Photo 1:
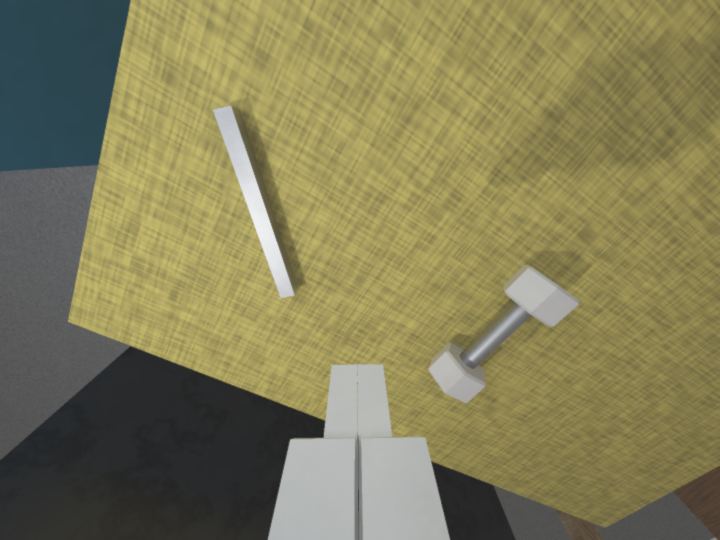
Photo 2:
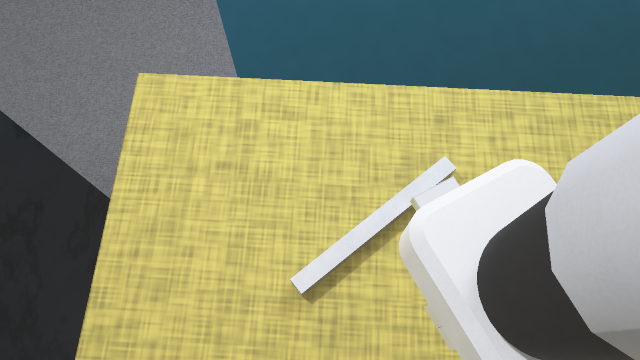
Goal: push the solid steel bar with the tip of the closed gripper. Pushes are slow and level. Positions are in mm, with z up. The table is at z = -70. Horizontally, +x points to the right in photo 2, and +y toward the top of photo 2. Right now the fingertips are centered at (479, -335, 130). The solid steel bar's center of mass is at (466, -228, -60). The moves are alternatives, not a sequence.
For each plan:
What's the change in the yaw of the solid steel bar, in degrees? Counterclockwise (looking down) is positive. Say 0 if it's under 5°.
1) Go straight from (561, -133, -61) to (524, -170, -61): 0
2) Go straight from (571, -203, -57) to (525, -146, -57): 20
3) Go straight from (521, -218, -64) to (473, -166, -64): 34
